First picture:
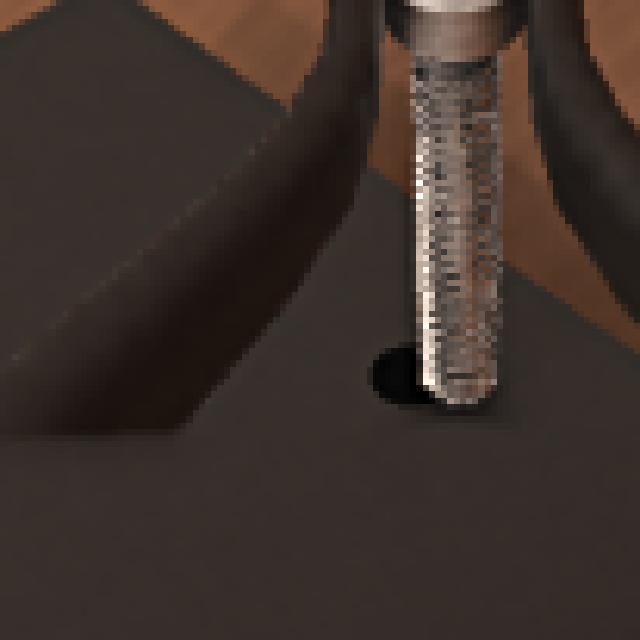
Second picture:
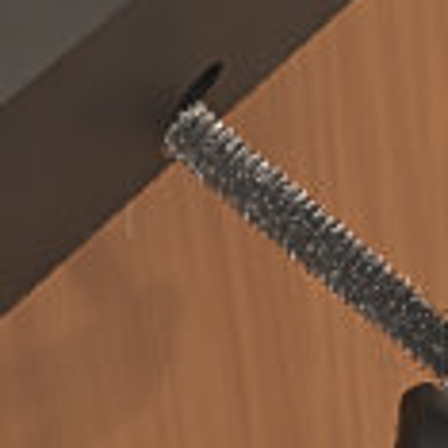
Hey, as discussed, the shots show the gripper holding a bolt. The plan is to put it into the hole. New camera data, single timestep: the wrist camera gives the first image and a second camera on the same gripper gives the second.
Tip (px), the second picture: [180, 125]
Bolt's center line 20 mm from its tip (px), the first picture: [458, 181]

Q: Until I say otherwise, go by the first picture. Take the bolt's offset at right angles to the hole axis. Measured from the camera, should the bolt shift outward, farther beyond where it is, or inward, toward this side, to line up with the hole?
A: Outward

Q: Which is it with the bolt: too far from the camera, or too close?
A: Too close to the camera, 1 mm.

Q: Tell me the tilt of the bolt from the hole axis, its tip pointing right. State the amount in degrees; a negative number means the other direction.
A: 0
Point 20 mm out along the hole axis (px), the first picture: [407, 186]
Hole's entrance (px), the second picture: [199, 88]
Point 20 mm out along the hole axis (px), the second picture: [357, 225]
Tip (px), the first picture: [461, 376]
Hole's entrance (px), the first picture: [411, 375]
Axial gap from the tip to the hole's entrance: 1 mm
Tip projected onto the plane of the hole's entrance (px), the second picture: [173, 119]
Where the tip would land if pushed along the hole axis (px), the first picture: [461, 384]

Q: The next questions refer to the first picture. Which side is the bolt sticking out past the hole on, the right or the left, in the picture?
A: right
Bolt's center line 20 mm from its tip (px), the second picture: [340, 261]
